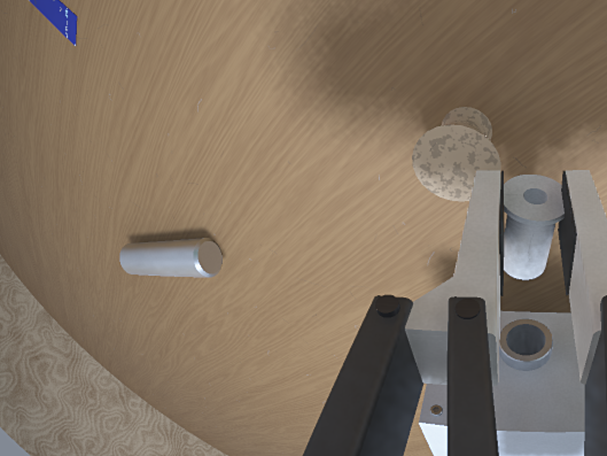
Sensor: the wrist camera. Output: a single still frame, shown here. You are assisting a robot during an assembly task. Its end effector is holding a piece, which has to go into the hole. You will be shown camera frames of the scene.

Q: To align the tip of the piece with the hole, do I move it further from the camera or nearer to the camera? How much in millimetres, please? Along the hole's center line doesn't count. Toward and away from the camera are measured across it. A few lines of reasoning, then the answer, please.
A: Tip at (523,261), hole at (526,339)
Gap along the axis ≈ 37.4 mm
Pushed straight in, it lands at (520,328)
Its miss has a component of 11.1 px further from the camera
Scale that way ≈ 2.09 px/mm
Offset = 11.1 / 2.09 = 5.3 mm
Answer: 5.3 mm nearer
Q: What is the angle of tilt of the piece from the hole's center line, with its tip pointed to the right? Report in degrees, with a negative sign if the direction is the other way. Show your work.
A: Tip at (523,261)
20 mm back along its center line: (531,218)
If it were straight, that would be at (525,214)
The difference has a component of 6.5 px to the right
At about 3.4 px/mm, that's 6.5 / 3.4 = 1.9 mm
Its back end leans asin(1.9 / 20) = 5° that way, so its tip points to the left
Answer: -5
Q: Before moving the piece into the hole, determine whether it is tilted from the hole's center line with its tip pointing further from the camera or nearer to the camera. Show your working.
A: If it were straight, the piece would be seen about 44° from end-on
It's seen about 40° from end-on
Its back end leans 44 - 40 = 4° nearer to the camera, so its tip points further from the camera
Answer: Further
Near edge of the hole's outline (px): (525,355)
